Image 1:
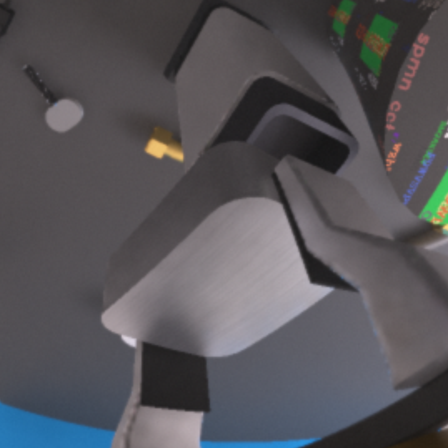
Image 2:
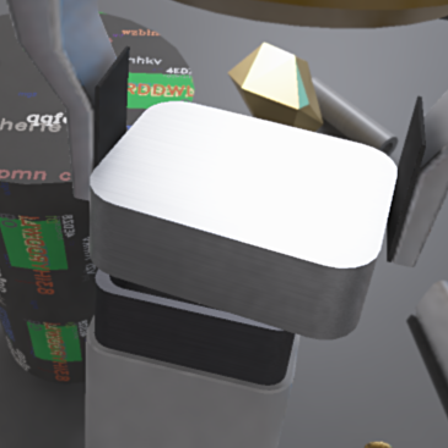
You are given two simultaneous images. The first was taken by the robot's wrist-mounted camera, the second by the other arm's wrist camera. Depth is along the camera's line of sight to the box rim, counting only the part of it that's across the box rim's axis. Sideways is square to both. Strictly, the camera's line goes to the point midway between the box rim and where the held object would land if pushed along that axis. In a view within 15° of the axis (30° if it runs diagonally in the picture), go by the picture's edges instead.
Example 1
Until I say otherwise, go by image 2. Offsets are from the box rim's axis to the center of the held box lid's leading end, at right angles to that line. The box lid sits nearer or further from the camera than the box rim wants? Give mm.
Nearer, 22.0 mm.
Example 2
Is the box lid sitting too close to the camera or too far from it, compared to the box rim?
Too close
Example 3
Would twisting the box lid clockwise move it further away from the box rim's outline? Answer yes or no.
Yes
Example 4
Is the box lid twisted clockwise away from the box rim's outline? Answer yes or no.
Yes
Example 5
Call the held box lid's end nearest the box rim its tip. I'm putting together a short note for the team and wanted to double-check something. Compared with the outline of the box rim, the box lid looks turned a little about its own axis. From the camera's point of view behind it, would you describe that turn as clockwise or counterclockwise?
Clockwise
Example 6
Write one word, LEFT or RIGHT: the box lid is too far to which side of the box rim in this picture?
RIGHT
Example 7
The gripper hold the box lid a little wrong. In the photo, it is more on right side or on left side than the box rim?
Right side
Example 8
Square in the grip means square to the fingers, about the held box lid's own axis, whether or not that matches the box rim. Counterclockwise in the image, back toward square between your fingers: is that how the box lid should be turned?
Yes
